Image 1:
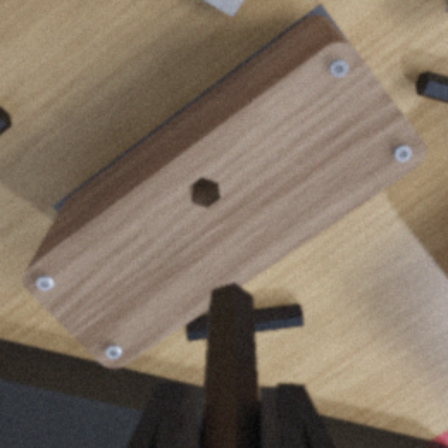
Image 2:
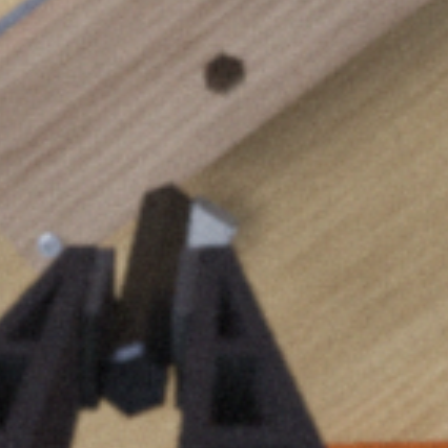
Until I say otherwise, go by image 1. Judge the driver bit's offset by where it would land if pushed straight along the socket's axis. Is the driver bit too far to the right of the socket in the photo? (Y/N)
Y

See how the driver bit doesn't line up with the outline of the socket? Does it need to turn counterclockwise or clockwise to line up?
counterclockwise

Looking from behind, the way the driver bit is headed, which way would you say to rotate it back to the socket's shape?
Counterclockwise.

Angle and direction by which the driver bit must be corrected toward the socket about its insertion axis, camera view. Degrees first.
17° counterclockwise

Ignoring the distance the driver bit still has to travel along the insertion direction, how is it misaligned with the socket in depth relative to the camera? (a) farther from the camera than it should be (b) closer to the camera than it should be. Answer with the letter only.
b
